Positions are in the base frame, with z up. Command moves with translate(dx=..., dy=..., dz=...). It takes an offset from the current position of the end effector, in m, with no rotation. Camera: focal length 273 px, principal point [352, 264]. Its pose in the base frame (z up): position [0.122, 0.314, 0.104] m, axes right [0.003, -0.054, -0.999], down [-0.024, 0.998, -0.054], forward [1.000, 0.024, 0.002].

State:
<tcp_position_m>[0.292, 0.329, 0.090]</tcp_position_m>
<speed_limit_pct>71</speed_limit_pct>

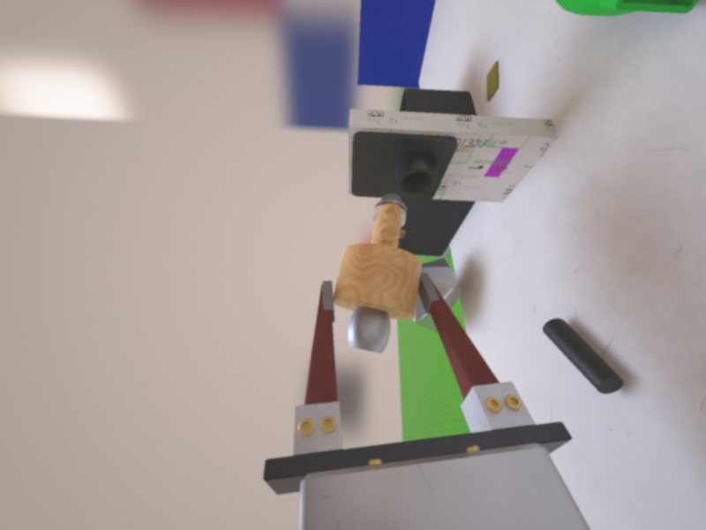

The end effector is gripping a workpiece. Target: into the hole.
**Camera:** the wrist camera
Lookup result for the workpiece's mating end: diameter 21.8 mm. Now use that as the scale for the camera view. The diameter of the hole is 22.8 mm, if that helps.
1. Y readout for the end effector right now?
0.329
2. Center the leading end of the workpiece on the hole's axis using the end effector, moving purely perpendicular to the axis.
translate(dx=-0.001, dy=0.000, dz=-0.017)
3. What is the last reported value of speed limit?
71%
